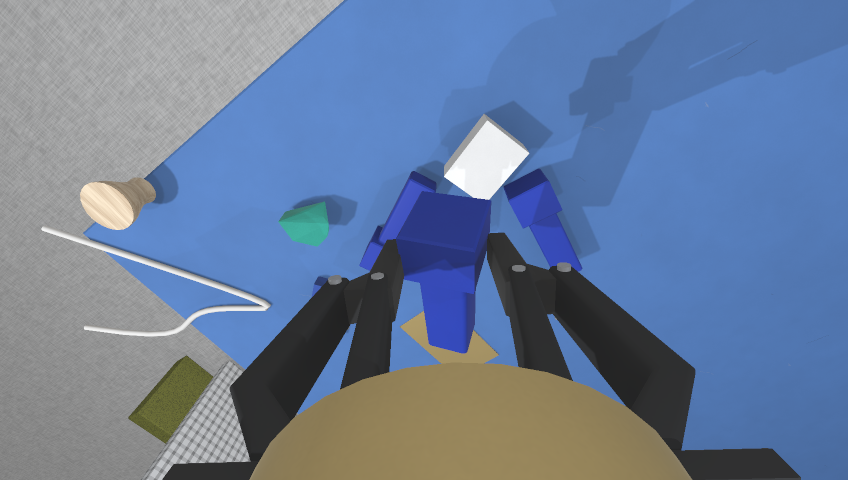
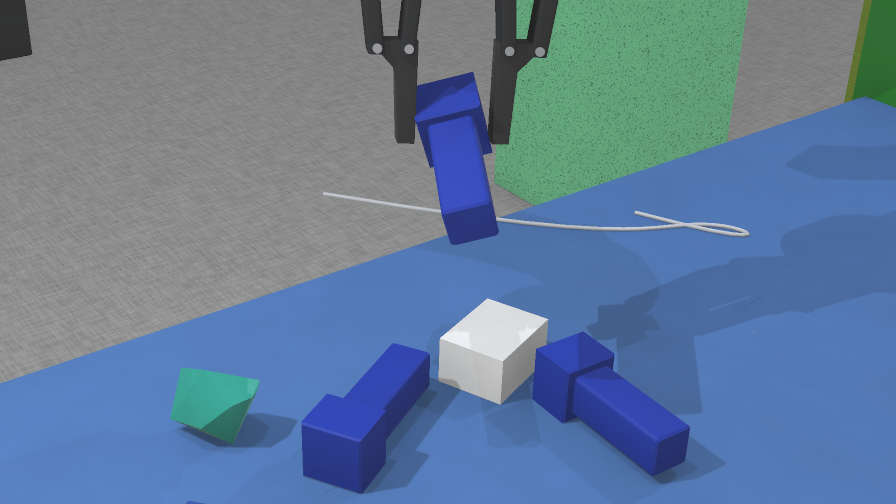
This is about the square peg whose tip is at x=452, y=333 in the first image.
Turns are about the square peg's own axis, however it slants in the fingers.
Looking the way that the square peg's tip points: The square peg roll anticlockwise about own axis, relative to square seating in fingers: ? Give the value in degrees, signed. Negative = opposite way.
-19
